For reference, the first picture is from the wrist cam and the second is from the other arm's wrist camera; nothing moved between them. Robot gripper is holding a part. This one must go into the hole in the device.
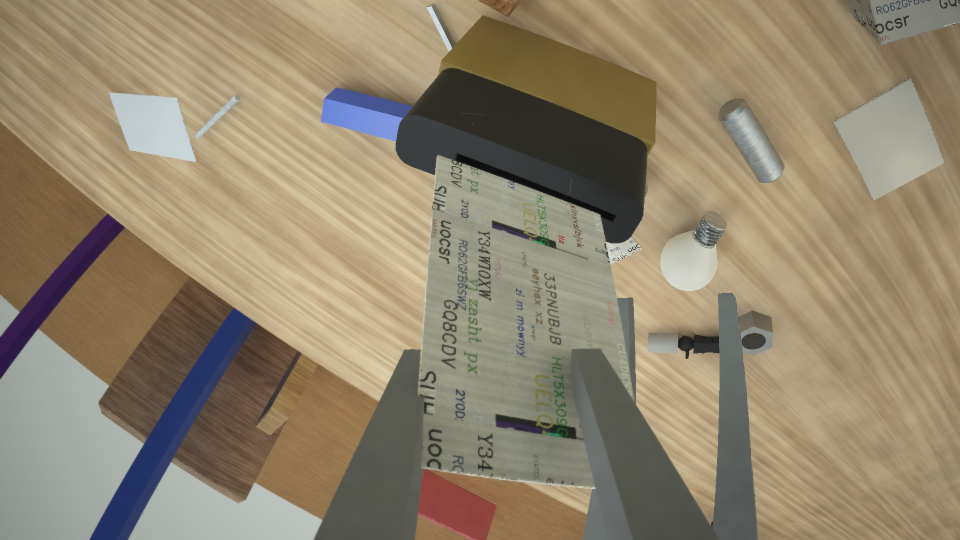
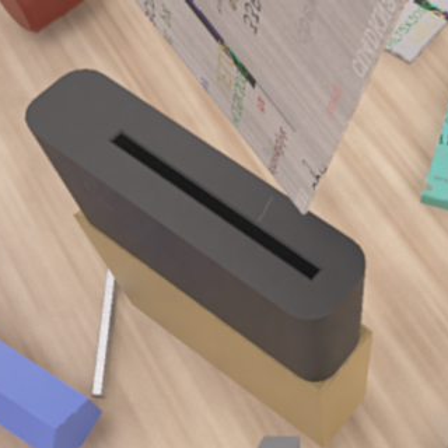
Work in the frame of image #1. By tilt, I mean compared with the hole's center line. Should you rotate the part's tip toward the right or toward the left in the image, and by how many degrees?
Toward the right, 17°
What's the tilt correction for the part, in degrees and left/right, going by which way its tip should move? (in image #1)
17° right
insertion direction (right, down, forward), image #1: [0.28, -0.69, 0.67]
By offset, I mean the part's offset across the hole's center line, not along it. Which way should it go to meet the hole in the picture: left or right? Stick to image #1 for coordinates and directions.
Right
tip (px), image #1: (523, 186)
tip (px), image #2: (219, 106)
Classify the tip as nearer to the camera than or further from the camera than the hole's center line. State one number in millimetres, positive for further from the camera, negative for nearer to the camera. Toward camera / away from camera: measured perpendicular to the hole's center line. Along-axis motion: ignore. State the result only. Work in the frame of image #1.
-11.3
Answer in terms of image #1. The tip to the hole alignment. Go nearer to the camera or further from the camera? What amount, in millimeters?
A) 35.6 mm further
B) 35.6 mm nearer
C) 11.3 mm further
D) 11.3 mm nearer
C
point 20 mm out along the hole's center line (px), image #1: (522, 226)
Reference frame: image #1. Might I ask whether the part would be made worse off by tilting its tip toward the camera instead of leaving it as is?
Yes
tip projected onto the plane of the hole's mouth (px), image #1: (534, 157)
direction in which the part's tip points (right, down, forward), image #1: [0.00, -0.78, 0.63]
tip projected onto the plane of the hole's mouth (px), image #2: (231, 157)
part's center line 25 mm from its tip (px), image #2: (227, 25)
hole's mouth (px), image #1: (536, 188)
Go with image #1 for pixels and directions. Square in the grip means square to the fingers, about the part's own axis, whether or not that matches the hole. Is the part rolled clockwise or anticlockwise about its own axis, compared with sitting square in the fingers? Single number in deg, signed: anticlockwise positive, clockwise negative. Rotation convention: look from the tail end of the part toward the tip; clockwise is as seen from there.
-25
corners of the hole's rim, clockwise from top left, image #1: (457, 154), (616, 216), (612, 222), (455, 161)
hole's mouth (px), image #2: (211, 201)
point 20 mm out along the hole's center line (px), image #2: (192, 139)
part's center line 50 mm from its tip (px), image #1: (534, 332)
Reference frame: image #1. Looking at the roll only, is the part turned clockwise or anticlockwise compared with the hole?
clockwise
